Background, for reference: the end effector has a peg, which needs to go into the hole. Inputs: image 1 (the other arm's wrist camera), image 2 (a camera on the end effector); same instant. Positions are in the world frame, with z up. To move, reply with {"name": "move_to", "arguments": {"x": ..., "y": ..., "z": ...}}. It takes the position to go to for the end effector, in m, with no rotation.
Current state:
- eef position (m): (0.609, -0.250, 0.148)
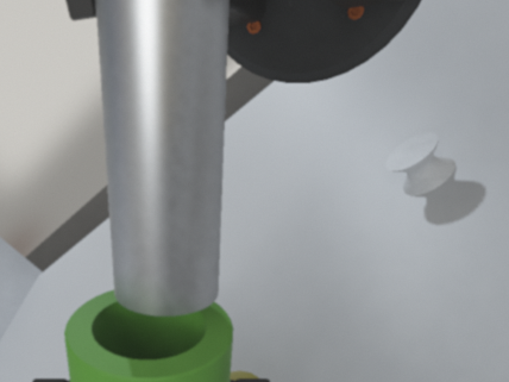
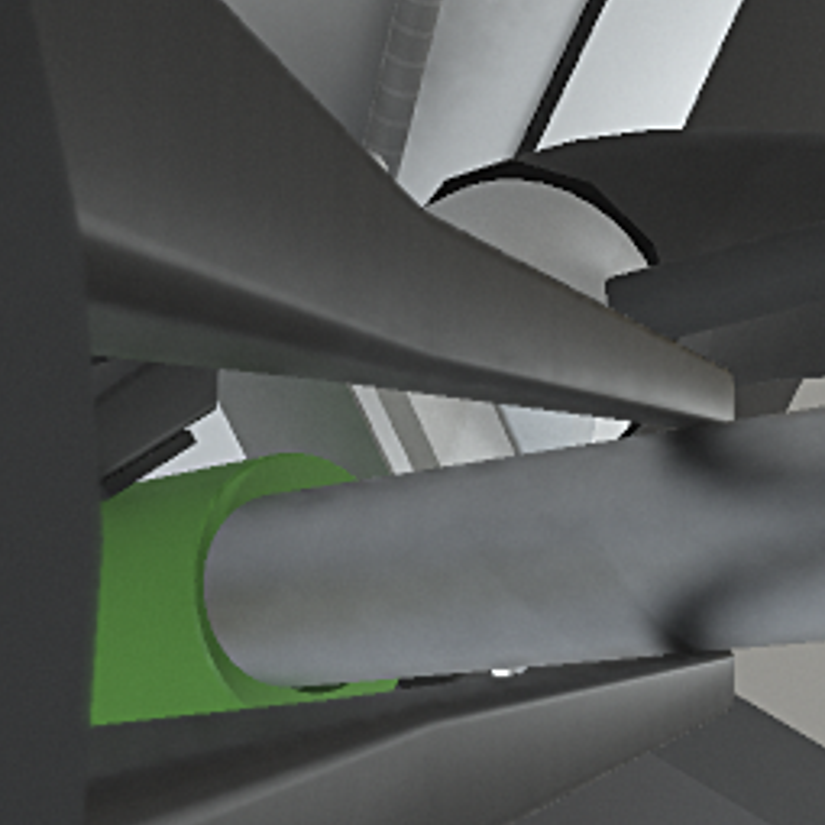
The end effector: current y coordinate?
-0.250 m

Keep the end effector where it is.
{"name": "move_to", "arguments": {"x": 0.609, "y": -0.250, "z": 0.148}}
